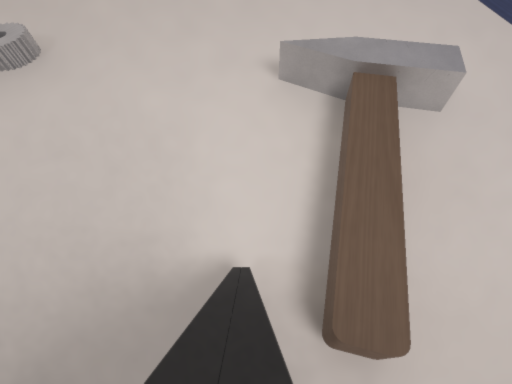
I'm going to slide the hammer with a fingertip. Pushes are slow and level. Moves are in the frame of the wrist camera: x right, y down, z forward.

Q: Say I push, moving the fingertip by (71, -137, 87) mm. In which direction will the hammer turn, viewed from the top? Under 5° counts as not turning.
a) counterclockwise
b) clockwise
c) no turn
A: b

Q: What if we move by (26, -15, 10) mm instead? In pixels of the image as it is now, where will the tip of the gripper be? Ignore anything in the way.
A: (297, 238)

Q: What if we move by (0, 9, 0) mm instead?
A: (242, 297)

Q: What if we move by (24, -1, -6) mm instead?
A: (298, 280)
